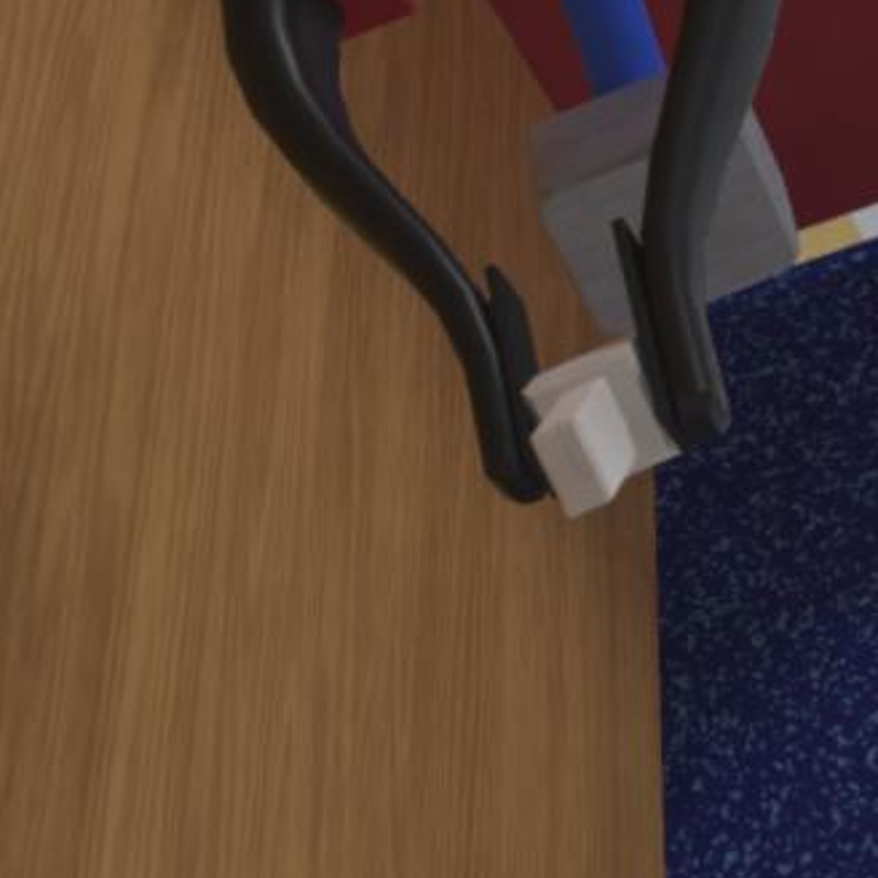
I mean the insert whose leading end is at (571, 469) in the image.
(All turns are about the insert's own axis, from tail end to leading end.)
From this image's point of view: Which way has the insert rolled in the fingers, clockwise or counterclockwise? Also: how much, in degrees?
4° counterclockwise
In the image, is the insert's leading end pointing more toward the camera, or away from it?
Toward
